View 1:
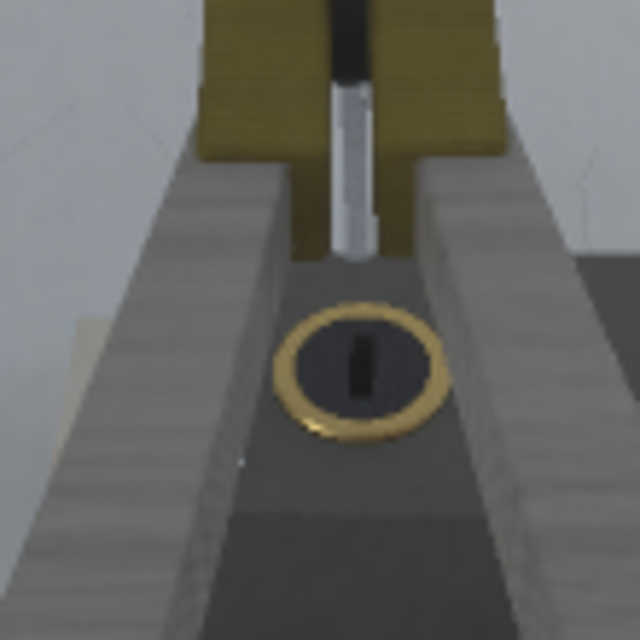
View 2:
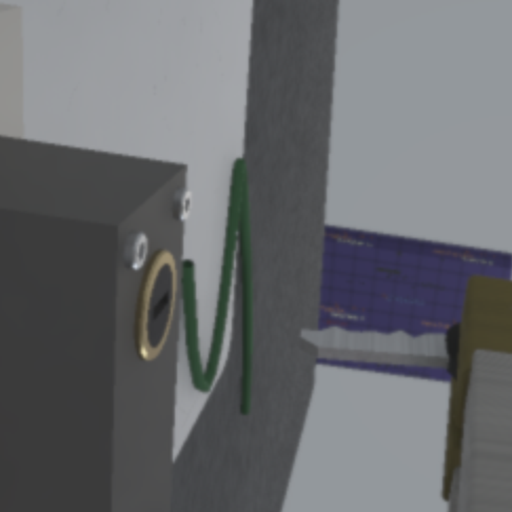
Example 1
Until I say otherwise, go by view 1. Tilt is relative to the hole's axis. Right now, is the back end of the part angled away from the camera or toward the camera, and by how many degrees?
Away from the camera, 6 degrees
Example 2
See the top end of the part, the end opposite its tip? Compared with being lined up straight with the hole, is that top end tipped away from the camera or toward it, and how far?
Away from the camera, 6 degrees.
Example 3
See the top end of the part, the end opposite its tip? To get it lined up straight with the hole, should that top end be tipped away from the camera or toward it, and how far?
Toward the camera, 6 degrees.
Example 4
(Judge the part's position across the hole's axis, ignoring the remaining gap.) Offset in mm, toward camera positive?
5.1 mm
